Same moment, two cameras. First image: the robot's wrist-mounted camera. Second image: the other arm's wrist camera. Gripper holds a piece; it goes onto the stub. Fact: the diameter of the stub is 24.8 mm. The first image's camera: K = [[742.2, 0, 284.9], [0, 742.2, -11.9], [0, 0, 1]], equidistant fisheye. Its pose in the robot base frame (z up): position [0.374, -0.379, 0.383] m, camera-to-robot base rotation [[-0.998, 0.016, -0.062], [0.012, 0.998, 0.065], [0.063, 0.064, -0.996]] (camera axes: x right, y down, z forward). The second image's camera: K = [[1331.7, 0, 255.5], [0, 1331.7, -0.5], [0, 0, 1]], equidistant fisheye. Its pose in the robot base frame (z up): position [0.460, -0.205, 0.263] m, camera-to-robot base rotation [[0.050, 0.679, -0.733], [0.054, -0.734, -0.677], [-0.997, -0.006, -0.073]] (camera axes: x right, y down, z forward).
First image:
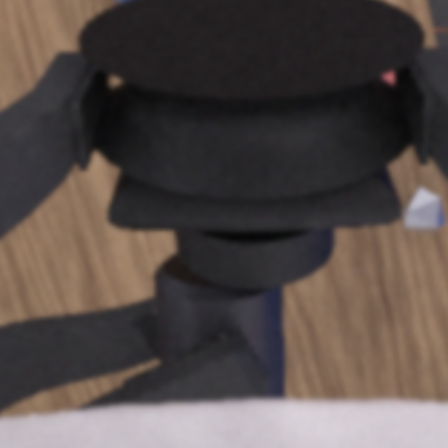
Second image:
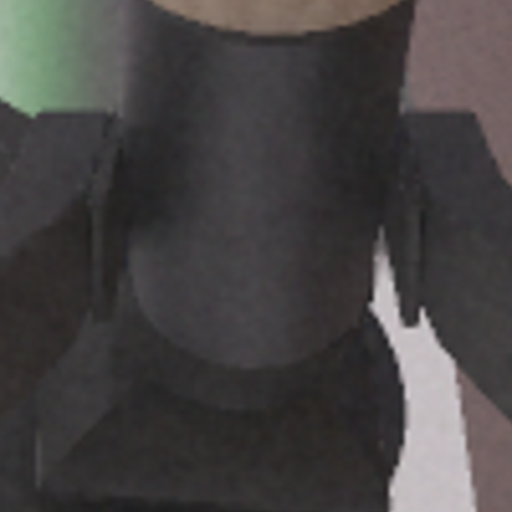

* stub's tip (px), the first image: (217, 264)
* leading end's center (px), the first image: (255, 240)
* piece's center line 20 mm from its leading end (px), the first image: (253, 148)
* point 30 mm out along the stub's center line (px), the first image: (211, 111)
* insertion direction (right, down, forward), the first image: [0.02, 1.00, 0.04]
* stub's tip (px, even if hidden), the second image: (250, 277)
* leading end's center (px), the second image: (248, 247)
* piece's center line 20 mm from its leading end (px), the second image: (205, 343)
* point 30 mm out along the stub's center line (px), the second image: (243, 418)
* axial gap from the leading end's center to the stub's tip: 4.6 mm
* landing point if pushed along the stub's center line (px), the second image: (249, 222)
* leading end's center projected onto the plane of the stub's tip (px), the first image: (255, 262)
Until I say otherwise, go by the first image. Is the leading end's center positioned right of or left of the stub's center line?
right
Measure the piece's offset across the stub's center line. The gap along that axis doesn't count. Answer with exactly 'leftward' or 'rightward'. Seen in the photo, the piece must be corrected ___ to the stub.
leftward
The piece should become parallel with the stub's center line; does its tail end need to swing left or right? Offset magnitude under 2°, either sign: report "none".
none
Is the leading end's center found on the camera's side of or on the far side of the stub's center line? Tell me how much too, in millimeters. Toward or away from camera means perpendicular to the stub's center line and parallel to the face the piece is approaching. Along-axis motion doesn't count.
0.1 mm to the far side
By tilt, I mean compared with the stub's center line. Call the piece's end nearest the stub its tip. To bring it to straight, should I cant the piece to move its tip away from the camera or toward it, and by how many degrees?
Tip toward the camera, 13°
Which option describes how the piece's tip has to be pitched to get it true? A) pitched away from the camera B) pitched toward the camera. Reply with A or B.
B
